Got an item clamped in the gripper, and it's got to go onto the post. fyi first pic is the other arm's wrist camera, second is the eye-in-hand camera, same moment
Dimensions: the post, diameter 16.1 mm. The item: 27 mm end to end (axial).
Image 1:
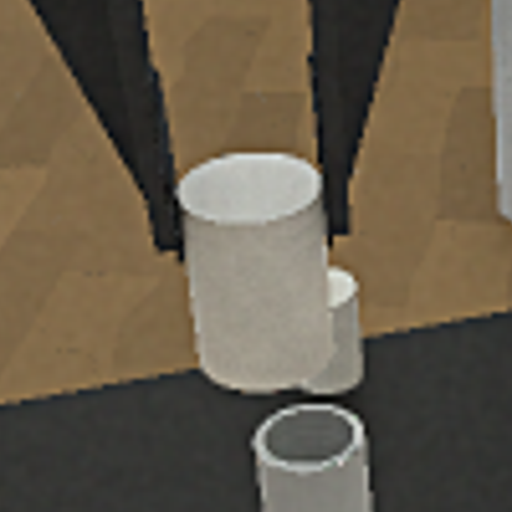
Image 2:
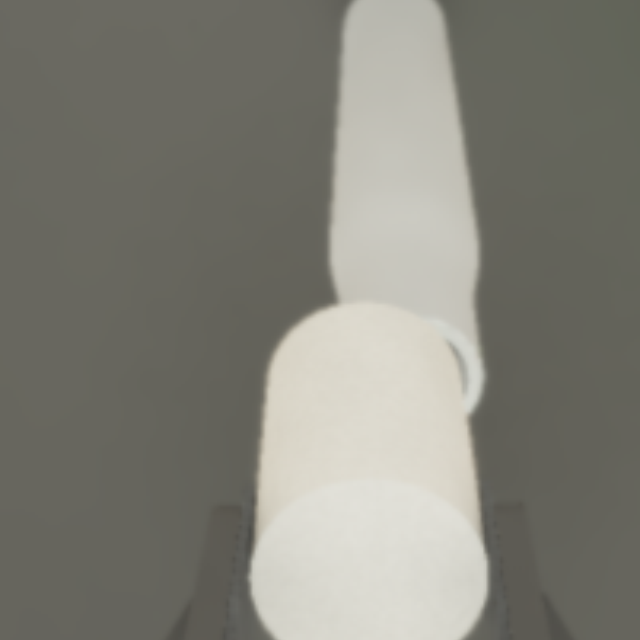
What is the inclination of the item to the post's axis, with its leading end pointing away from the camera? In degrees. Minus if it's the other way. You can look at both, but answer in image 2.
0
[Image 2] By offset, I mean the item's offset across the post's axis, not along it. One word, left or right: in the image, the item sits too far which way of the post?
left
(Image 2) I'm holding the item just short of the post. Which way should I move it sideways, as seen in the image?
Right.
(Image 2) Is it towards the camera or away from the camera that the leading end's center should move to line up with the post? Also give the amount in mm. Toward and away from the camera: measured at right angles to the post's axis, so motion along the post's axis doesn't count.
away, 6.5 mm
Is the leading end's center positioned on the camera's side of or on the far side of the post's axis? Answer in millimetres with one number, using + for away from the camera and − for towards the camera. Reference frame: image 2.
-6.5
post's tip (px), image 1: (309, 435)
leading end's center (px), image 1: (267, 353)
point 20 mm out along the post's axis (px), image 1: (295, 322)
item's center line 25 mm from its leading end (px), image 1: (251, 202)
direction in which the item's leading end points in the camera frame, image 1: [0.02, 0.80, 0.60]
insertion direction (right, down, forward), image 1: [0.04, 0.79, 0.61]
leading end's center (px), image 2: (364, 386)
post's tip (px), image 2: (409, 379)
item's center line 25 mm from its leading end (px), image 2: (368, 558)
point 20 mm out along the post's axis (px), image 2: (414, 500)
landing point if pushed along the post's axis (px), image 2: (365, 328)
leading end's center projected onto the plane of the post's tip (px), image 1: (275, 412)
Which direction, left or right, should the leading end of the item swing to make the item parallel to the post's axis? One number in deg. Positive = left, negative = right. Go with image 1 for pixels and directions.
-1
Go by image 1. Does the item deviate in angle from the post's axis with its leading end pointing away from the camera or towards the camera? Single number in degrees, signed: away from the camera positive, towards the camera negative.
0
